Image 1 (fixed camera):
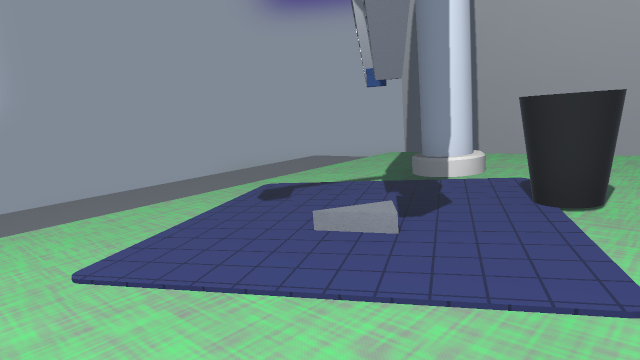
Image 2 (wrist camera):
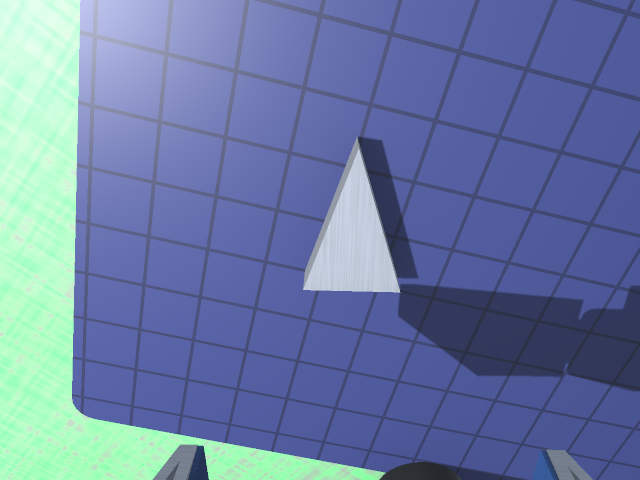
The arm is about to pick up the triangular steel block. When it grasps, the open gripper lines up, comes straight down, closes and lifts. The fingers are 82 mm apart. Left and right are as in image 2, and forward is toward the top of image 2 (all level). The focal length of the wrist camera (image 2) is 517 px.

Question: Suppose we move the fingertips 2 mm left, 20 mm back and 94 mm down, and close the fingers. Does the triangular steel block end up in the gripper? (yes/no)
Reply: no

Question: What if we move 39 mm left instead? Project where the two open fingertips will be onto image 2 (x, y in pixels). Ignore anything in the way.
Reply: (56, 463) and (379, 468)

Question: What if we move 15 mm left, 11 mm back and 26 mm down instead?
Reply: (180, 419) and (448, 423)

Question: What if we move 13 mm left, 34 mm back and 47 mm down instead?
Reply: (209, 419) and (435, 422)

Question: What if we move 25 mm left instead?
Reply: (109, 464) and (433, 469)
